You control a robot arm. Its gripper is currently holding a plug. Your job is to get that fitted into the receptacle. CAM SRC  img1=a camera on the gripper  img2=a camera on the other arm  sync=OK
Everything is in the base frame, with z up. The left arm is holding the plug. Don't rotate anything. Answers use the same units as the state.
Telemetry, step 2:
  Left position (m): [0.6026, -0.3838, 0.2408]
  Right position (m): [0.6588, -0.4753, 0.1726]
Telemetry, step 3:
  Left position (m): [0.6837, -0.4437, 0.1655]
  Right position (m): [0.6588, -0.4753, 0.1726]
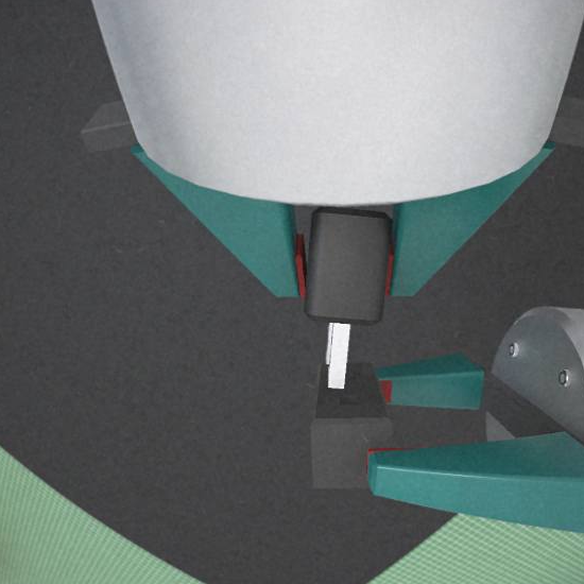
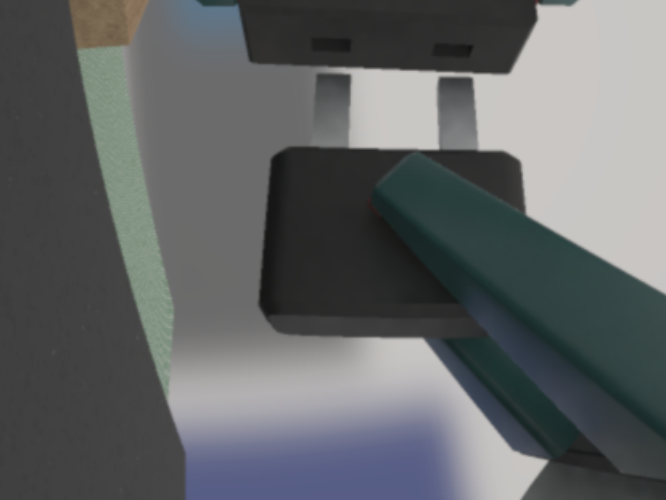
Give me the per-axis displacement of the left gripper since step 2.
[0.0811, -0.0599, -0.0753]

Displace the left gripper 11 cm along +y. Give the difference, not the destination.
[0.0000, 0.1100, 0.0000]
